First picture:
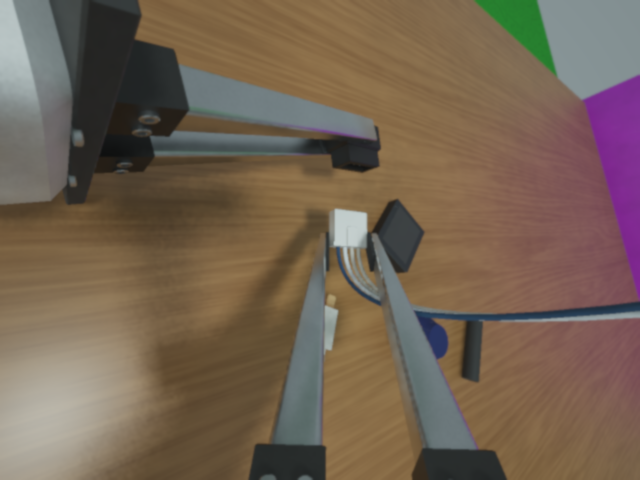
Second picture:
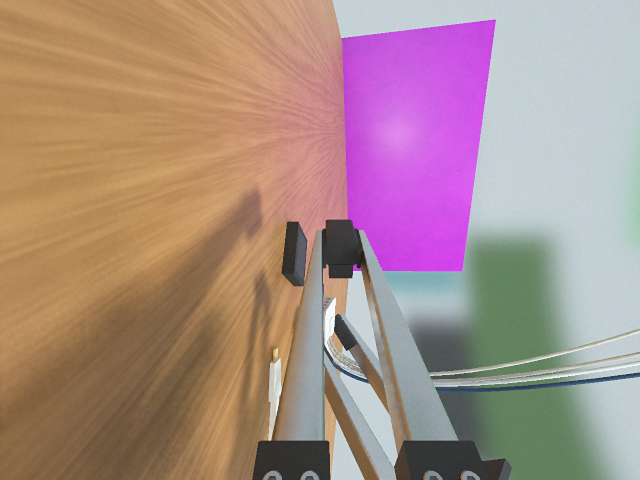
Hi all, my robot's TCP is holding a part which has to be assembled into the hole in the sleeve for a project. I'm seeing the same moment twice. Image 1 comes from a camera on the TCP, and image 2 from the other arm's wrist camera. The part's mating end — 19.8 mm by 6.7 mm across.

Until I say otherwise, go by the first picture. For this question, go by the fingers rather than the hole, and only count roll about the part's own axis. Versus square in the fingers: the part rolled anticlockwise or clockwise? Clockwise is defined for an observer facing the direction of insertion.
Clockwise

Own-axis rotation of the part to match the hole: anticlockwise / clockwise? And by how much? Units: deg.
19° clockwise

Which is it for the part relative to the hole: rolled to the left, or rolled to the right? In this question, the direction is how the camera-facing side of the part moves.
Left

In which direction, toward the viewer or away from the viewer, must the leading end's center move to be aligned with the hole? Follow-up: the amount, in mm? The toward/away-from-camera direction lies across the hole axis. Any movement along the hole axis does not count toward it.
2.3 mm toward

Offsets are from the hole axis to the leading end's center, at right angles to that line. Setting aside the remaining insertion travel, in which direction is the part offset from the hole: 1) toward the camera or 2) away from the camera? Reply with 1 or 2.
2

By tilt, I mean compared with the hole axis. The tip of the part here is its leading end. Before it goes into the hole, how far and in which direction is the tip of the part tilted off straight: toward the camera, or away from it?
8° away from the camera

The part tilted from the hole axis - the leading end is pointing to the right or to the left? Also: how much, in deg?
7° right

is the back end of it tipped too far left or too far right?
left

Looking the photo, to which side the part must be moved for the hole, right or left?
Right

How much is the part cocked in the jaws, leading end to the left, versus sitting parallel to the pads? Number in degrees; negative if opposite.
0

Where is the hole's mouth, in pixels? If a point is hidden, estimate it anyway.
(356, 167)

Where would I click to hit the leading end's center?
(348, 212)

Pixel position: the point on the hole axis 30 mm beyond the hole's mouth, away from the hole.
(364, 221)

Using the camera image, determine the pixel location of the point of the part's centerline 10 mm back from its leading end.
(348, 229)

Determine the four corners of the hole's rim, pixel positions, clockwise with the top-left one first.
(339, 167), (349, 163), (373, 167), (363, 171)

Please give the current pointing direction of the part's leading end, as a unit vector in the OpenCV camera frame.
[0.01, -0.99, 0.16]

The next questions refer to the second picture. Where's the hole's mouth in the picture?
(339, 266)

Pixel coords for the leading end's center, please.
(325, 303)

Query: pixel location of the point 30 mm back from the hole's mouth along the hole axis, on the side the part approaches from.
(337, 308)

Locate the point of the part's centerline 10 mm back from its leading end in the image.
(325, 318)

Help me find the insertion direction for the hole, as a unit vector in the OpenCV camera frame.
[0.00, -0.91, -0.42]

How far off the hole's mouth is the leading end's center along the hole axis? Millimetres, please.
23.4 mm

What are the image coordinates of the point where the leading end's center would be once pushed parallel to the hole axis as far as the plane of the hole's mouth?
(325, 269)

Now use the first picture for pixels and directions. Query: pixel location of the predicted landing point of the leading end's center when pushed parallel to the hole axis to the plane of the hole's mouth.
(342, 171)

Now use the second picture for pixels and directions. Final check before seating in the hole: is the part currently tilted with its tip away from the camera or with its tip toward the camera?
It is tilted with its tip 11° away from the camera.

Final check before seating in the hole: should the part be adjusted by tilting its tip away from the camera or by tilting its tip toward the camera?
It should be adjusted by tilting its tip 11° toward the camera.
